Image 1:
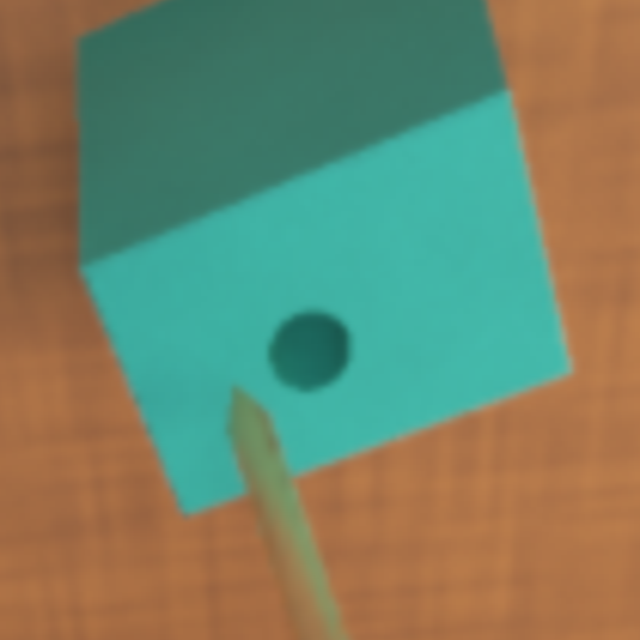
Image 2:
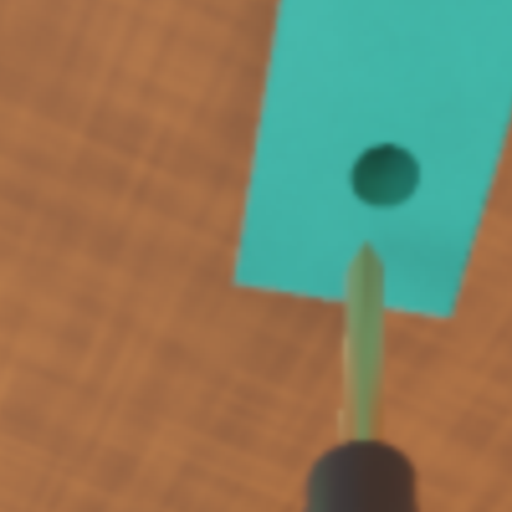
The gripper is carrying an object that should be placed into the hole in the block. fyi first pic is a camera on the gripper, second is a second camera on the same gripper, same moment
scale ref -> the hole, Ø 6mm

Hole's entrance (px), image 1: (310, 351)
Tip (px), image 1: (236, 387)
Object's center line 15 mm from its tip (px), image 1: (278, 510)
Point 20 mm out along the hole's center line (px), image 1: (330, 516)
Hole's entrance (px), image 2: (385, 176)
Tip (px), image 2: (366, 243)
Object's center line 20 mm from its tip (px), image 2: (363, 368)
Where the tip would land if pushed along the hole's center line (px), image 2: (367, 233)
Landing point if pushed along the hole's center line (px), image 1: (235, 376)
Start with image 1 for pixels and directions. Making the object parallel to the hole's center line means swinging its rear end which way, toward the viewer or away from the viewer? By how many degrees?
2° toward
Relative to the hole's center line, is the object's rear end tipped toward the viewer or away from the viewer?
Away
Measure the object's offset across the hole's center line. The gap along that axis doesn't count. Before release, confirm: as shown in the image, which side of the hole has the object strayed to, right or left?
Left
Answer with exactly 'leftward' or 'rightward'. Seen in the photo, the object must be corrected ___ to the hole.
rightward
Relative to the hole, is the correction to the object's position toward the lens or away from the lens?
Toward the lens
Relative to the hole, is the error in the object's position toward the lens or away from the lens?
Away from the lens
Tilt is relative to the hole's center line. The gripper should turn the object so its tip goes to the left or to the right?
So the tip goes to the right.
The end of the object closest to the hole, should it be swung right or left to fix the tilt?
It should be swung right.
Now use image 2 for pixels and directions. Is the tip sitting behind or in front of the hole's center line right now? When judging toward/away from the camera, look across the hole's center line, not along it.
Behind
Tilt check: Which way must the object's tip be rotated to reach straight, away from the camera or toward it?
The tip must be rotated 7° toward the camera.
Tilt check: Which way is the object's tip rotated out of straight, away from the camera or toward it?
The tip is rotated 7° away from the camera.
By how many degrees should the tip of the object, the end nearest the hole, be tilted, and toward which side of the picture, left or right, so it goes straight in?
4° to the right
